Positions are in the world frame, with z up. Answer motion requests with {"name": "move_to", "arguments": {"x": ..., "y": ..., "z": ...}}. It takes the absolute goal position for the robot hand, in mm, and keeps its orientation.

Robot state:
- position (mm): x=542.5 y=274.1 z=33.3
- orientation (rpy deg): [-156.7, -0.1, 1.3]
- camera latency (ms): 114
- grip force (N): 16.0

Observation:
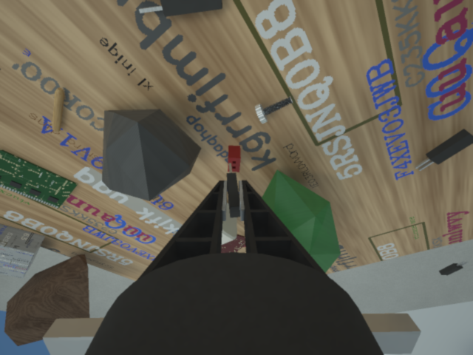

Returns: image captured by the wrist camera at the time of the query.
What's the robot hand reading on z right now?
33.3 mm

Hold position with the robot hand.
{"name": "move_to", "arguments": {"x": 542.5, "y": 274.1, "z": 33.3}}
